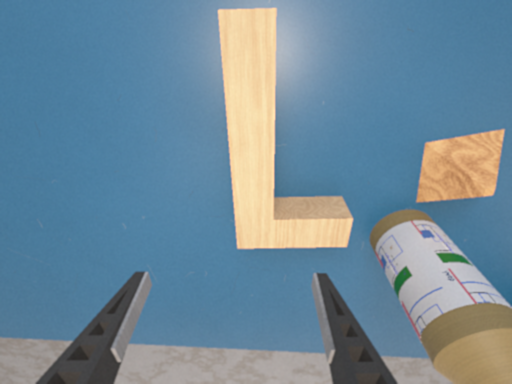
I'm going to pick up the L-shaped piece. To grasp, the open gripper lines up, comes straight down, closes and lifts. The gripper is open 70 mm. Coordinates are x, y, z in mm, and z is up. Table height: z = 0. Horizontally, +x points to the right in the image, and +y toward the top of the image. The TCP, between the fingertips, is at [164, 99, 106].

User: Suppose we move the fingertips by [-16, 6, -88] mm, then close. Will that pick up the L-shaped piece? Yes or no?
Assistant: No

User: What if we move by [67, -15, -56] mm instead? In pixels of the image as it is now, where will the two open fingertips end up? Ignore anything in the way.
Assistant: [289, 223] and [399, 224]

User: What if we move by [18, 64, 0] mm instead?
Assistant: [166, 135] and [396, 137]
